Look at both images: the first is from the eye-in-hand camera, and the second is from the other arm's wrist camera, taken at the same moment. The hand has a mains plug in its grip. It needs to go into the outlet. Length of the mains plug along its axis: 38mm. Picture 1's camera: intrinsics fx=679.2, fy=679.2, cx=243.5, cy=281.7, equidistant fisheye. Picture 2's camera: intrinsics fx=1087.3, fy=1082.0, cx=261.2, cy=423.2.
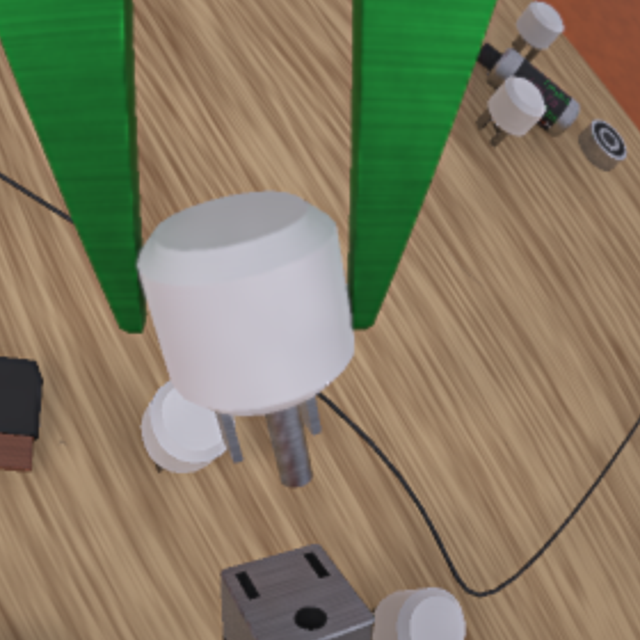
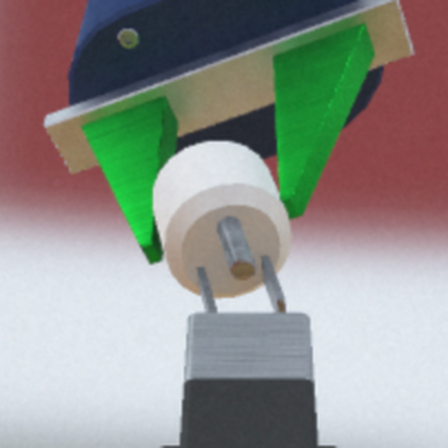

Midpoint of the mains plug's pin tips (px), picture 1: [283, 457]
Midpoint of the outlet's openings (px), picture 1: [295, 594]
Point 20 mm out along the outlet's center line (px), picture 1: [299, 500]
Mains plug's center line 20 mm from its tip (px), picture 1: [257, 341]
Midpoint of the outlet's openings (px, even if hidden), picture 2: [249, 363]
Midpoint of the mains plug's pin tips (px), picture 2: [247, 296]
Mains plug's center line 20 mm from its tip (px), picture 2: [226, 237]
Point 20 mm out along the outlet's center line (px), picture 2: [249, 290]
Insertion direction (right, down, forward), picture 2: [0.01, 0.69, -0.73]
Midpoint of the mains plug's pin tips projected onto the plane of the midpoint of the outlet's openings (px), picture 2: [246, 386]
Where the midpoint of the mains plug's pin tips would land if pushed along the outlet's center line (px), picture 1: [280, 576]

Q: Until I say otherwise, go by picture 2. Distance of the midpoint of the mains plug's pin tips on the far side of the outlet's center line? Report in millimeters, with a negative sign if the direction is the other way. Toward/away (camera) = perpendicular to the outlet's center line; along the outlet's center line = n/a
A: 5.0

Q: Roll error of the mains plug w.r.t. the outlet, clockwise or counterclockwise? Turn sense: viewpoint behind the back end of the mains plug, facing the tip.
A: Clockwise

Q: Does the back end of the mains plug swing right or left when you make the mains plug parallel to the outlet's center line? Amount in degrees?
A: Right, 11.5°

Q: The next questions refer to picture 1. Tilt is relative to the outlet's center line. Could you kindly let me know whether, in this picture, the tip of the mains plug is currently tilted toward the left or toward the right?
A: The tip is tilted toward the right.

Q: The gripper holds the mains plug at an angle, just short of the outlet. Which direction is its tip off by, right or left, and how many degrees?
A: Right, 10.7 degrees
